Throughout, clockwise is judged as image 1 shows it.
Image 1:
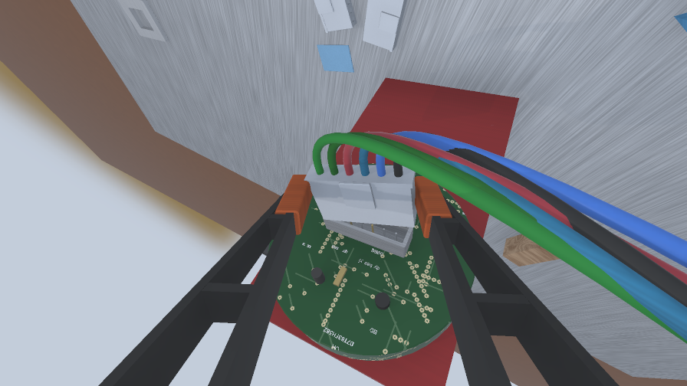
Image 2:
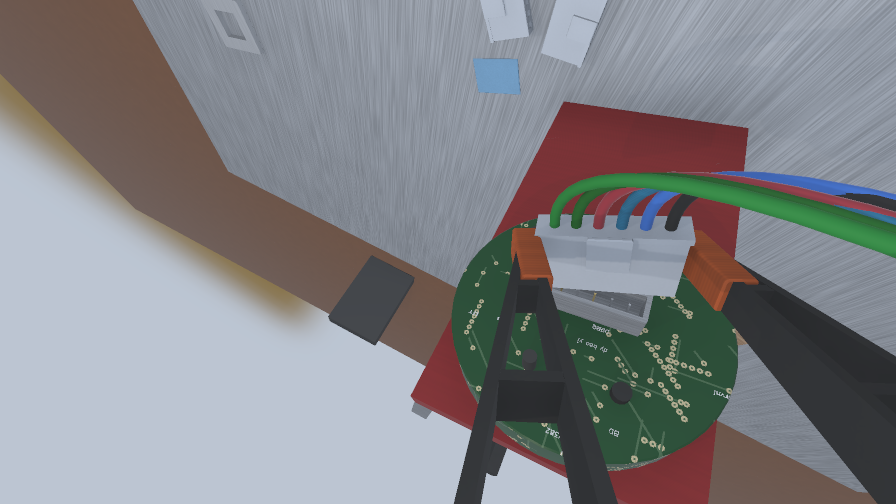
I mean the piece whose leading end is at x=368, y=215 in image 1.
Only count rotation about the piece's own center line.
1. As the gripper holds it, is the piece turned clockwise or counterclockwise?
clockwise

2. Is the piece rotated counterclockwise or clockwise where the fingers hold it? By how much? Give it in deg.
clockwise, 12.9 degrees
